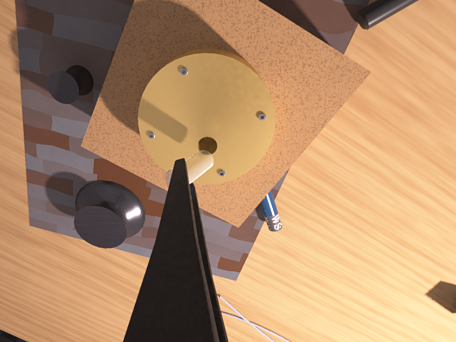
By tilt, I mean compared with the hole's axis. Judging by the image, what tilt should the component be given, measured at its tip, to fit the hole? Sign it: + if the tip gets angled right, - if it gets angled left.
-21°

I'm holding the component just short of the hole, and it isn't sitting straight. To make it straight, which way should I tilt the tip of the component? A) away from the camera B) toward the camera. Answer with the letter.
B

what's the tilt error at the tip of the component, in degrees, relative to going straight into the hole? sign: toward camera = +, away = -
-5°

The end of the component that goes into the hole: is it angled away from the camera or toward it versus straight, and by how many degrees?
Away from the camera, 5°

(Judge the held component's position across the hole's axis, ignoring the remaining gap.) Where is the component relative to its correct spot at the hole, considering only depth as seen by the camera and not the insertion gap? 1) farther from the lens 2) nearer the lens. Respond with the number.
1
